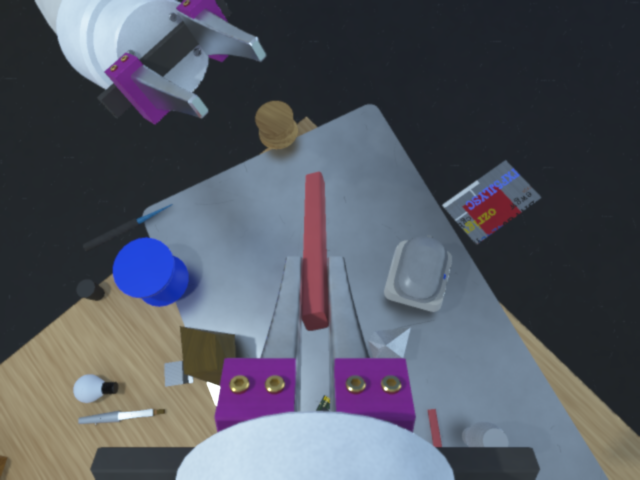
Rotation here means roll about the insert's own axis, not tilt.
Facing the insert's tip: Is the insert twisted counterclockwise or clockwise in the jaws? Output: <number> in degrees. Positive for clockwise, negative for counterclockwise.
16.3
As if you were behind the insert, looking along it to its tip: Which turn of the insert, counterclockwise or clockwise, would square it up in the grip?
clockwise
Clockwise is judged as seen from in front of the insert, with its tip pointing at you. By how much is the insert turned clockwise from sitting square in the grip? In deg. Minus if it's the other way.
16.3
